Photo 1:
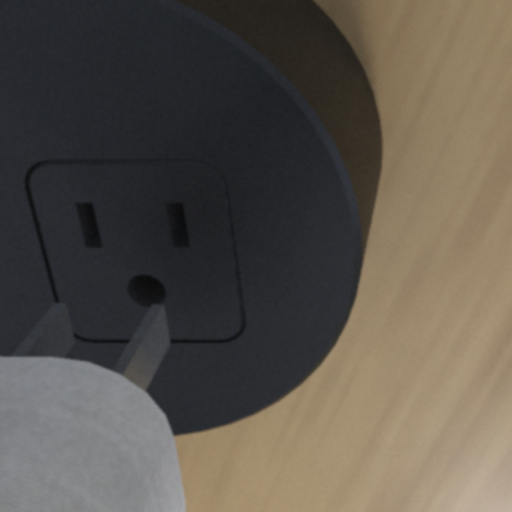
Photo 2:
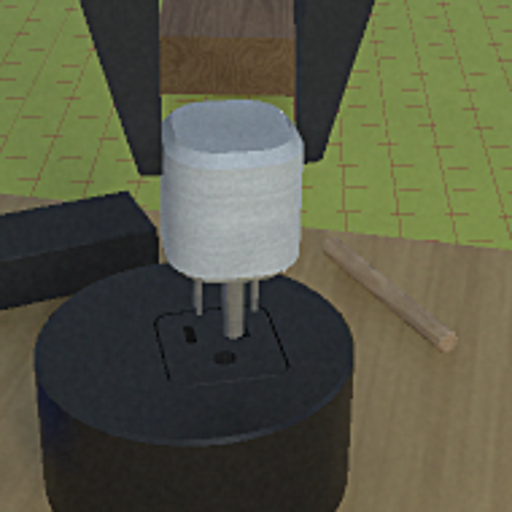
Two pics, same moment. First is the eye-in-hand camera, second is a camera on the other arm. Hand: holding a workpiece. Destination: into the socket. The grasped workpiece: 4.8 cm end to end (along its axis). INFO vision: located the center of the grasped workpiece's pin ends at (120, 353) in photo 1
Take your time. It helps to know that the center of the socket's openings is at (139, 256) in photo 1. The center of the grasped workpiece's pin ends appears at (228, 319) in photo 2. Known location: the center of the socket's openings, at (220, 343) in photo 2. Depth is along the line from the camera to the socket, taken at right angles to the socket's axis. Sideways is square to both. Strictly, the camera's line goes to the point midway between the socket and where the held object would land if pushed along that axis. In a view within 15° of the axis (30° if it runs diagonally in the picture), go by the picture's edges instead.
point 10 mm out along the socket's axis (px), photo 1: (111, 295)
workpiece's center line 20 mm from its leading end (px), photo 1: (50, 467)
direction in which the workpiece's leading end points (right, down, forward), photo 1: [0.00, -0.42, 0.91]
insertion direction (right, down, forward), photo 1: [0.01, -0.42, 0.91]
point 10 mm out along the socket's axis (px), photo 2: (219, 307)
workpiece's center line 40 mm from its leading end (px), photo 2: (230, 160)
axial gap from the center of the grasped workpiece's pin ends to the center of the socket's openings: 11.9 mm
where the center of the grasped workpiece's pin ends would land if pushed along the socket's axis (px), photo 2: (228, 362)
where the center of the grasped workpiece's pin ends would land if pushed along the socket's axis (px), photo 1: (152, 302)
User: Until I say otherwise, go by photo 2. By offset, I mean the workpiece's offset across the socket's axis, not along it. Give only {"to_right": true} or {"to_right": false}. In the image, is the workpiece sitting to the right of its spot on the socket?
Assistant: {"to_right": true}
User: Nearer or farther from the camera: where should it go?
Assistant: farther
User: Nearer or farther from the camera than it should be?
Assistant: nearer
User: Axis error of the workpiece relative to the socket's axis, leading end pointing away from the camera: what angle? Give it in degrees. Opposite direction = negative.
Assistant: 0
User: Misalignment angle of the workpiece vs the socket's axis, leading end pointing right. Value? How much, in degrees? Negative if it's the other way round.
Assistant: -1
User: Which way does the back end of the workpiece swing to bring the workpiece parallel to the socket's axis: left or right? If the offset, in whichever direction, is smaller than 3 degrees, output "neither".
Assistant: neither
